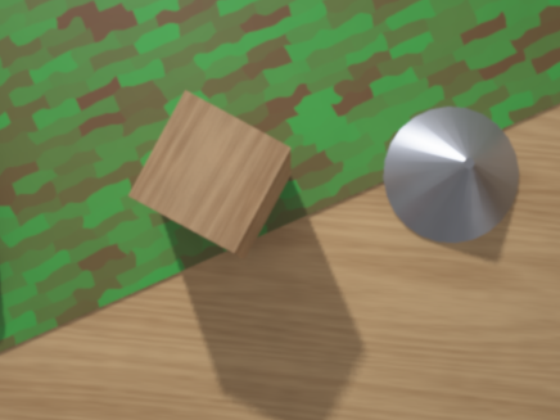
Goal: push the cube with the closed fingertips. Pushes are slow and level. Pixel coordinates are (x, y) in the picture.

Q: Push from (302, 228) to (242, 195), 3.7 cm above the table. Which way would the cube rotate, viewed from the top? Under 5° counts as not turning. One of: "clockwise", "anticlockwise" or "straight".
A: straight
